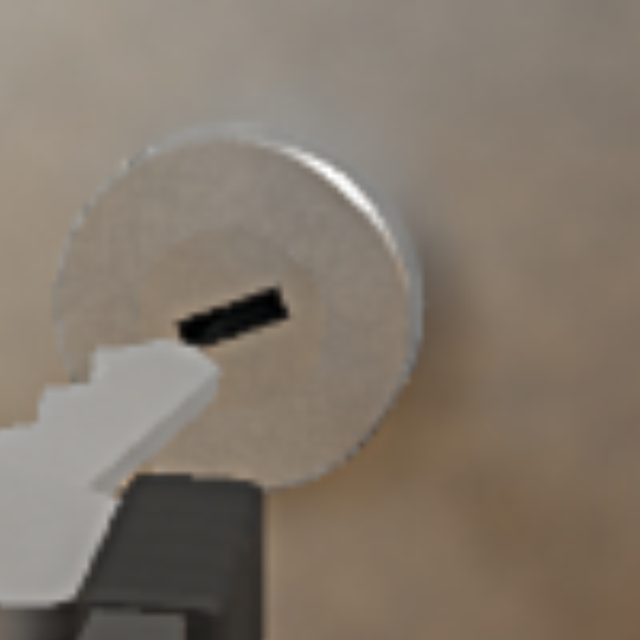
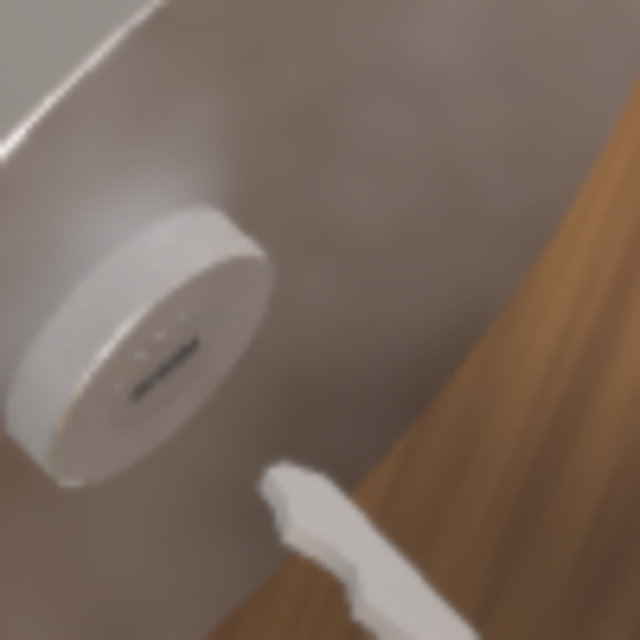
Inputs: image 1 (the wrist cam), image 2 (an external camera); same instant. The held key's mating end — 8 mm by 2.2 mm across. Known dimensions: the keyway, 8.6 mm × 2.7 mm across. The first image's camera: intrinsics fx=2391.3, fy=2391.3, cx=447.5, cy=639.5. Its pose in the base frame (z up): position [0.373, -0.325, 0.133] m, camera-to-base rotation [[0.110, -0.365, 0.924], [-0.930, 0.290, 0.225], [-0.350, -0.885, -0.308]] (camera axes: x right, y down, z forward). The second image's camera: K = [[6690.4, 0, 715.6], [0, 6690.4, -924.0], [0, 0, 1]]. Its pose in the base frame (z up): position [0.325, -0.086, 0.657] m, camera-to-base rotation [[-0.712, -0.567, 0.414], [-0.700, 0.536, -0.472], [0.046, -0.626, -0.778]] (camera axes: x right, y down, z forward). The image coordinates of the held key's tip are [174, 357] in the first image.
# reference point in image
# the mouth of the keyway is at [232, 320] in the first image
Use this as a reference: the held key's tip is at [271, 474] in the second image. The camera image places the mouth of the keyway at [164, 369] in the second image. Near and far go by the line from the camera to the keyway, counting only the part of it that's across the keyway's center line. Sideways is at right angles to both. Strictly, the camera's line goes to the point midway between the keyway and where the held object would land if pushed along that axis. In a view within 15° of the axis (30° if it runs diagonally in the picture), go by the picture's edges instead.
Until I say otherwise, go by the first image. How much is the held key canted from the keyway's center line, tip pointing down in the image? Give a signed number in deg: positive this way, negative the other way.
+1

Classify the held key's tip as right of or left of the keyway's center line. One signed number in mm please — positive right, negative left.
-1.1

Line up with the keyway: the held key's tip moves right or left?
Right

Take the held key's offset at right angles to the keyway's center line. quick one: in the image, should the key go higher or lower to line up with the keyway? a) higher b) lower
b

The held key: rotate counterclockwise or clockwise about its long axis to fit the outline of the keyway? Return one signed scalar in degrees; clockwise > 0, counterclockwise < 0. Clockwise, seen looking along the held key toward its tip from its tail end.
-33

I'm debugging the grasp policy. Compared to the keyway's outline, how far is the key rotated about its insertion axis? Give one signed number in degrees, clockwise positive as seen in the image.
33°

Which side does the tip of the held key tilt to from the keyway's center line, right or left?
Right

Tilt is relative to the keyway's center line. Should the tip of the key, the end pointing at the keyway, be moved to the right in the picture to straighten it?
No
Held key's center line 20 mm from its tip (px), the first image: [80, 434]
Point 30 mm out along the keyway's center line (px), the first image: [141, 433]
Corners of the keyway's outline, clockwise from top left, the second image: [129, 392], [198, 333], [199, 347], [129, 406]
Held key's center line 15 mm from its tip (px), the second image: [378, 588]
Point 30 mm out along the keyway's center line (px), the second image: [391, 586]
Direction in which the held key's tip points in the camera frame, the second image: [-0.66, -0.58, 0.48]
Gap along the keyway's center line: 15.0 mm
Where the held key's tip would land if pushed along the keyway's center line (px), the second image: [158, 367]
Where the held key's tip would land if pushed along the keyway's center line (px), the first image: [217, 306]
